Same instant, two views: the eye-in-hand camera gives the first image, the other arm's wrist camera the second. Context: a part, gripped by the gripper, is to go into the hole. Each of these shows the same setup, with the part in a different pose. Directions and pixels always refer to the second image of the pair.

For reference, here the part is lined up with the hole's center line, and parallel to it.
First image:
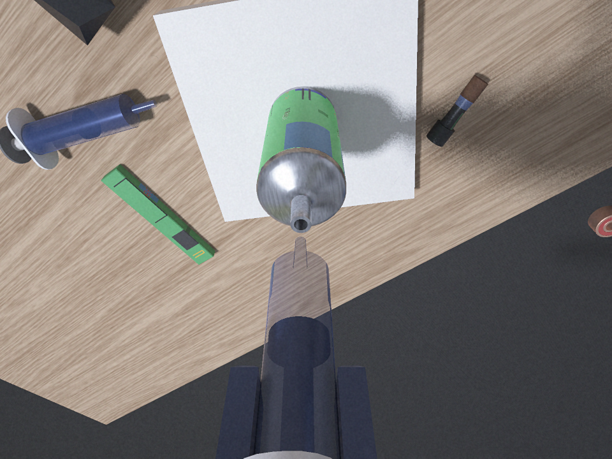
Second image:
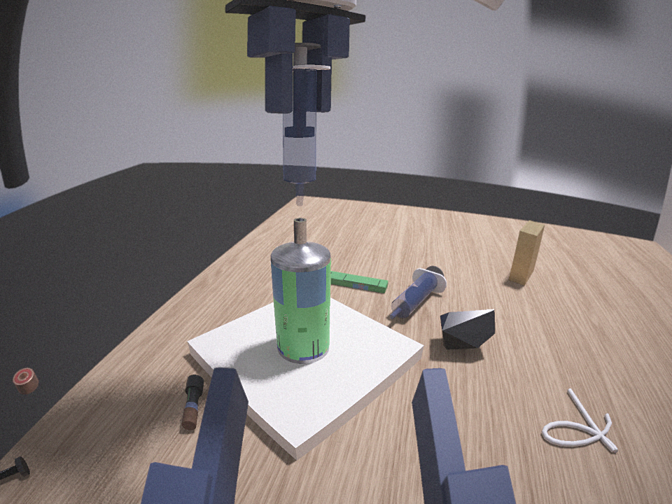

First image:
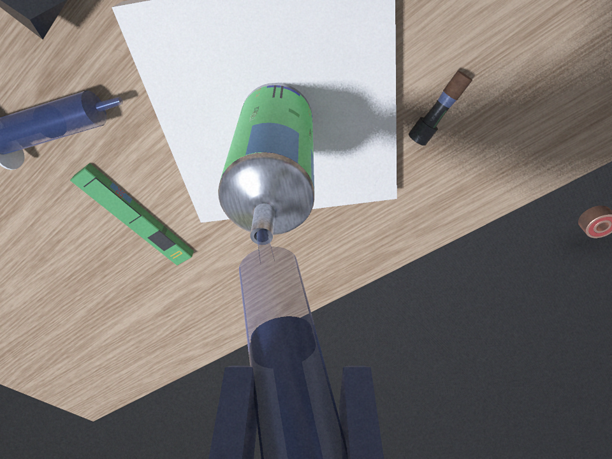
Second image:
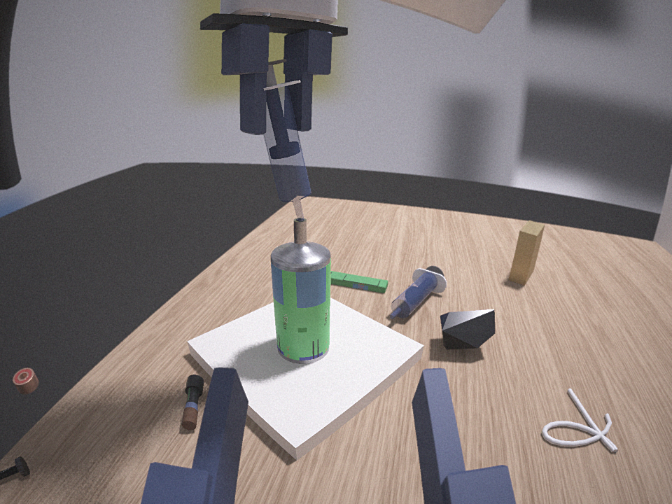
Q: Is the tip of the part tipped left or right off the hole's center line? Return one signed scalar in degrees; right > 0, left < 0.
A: +12
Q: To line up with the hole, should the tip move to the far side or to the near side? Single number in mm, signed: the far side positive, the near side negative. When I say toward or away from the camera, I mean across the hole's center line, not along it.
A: +1.9
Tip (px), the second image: (301, 219)
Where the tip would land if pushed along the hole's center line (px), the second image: (301, 220)

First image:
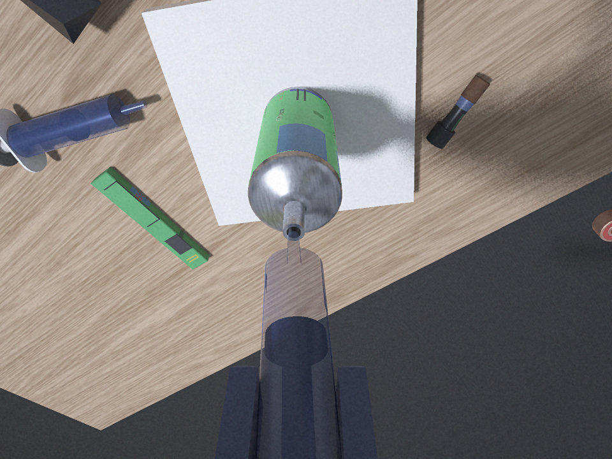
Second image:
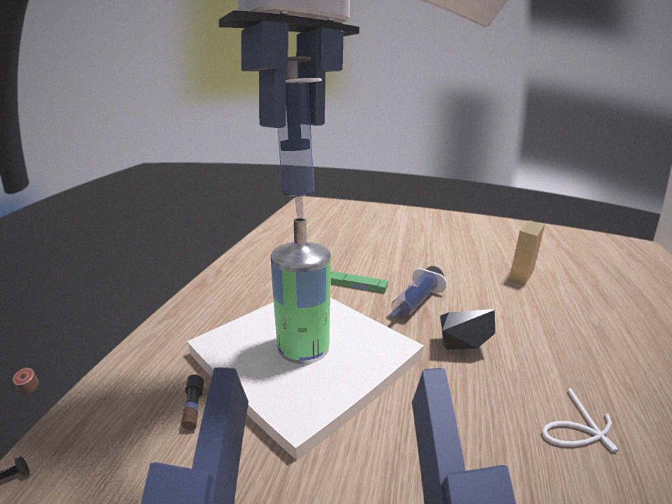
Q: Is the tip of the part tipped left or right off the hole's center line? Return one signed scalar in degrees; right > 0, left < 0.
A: +3
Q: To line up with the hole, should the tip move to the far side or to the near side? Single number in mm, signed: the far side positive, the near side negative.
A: +0.1
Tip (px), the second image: (300, 217)
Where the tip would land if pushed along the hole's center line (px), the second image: (300, 219)
